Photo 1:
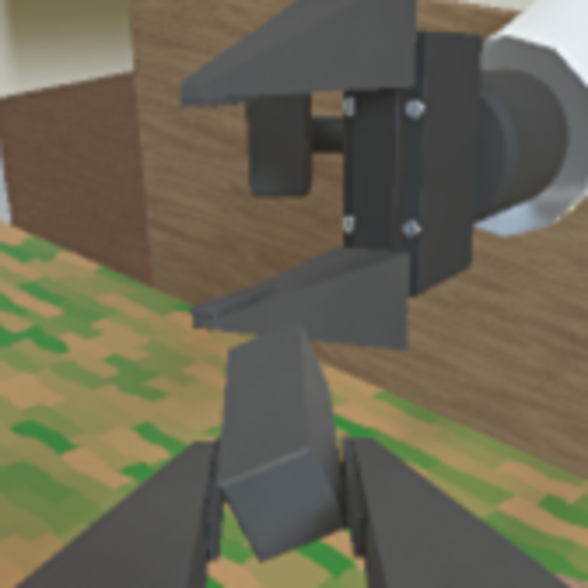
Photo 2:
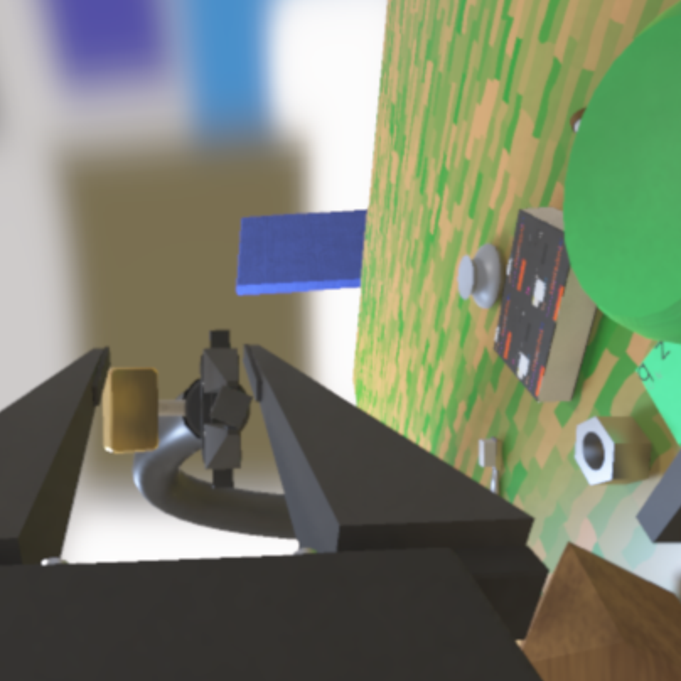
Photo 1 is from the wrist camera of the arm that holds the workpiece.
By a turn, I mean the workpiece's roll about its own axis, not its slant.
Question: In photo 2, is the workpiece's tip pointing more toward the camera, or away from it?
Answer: toward

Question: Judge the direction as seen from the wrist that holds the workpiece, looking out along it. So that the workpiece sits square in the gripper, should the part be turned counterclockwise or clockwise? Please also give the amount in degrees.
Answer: clockwise, 23 deg

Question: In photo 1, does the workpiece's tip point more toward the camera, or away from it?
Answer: away

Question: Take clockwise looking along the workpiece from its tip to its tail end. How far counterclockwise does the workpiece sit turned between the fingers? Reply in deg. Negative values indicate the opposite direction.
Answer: -23
